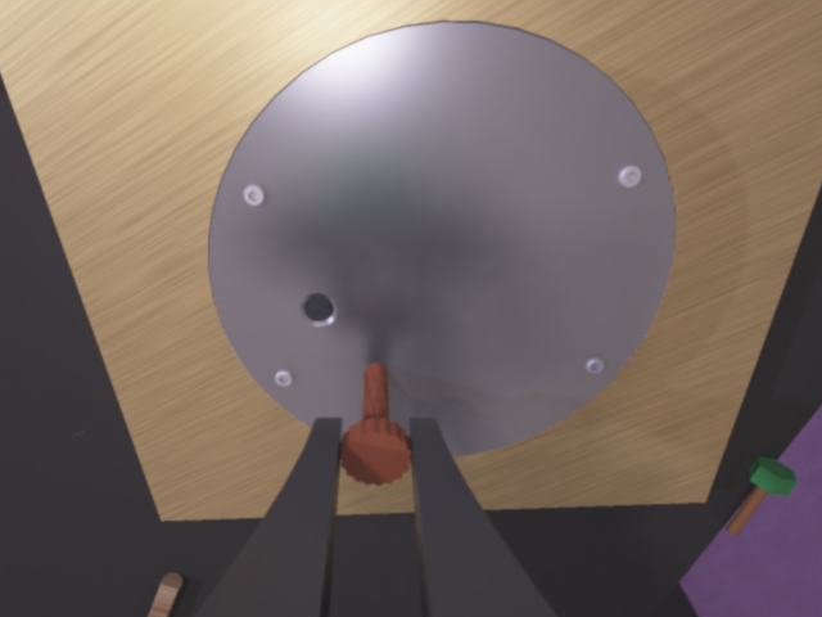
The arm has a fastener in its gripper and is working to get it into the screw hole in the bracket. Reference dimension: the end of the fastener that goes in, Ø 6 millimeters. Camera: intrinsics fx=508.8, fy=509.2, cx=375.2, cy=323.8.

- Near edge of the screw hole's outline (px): x=319, y=296
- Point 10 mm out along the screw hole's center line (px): x=313, y=330
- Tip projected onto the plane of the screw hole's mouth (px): x=375, y=371
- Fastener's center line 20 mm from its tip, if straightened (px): x=375, y=423
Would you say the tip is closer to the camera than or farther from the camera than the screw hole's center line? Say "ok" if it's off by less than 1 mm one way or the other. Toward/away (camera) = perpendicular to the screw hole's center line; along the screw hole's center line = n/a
Farther
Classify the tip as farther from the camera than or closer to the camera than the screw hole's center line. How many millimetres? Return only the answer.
15.9 mm farther
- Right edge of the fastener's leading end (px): x=387, y=373
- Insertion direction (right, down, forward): [0.00, -0.48, 0.88]
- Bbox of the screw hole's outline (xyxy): [303, 296, 333, 323]
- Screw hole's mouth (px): x=318, y=310
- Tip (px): x=375, y=372
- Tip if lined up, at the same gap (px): x=318, y=310
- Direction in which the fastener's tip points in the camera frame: [0.00, -0.48, 0.88]
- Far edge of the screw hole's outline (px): x=317, y=323
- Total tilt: 0°
